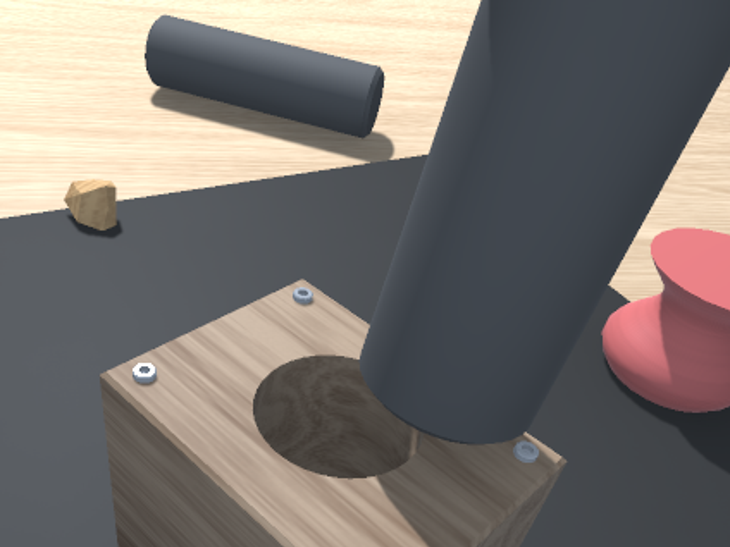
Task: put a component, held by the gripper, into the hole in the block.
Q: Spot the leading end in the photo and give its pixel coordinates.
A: (442, 391)

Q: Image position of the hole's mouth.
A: (339, 411)

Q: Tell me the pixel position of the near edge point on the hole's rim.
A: (318, 473)

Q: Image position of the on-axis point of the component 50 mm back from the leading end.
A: (582, 76)

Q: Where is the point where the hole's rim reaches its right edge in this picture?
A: (423, 434)

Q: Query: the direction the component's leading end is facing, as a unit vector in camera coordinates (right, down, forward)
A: [-0.24, 0.76, 0.60]

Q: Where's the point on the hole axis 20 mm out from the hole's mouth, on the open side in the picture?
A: (358, 319)

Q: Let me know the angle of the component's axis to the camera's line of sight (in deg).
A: 57.9°

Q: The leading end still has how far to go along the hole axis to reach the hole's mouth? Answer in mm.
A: 8.4 mm

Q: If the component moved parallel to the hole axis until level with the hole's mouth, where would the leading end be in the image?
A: (430, 426)

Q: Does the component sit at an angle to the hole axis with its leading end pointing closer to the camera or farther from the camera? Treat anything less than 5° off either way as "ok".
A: Closer

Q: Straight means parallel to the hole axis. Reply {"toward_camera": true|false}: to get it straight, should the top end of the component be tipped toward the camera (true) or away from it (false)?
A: {"toward_camera": true}

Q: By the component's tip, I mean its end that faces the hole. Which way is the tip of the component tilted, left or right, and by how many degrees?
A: Left, 4.9 degrees

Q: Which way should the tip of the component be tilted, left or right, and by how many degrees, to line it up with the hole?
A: Right, 4.9 degrees

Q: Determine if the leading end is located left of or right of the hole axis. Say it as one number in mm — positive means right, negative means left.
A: 15.8

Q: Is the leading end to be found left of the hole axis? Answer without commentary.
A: No

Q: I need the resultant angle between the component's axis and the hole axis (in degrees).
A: 9.1°
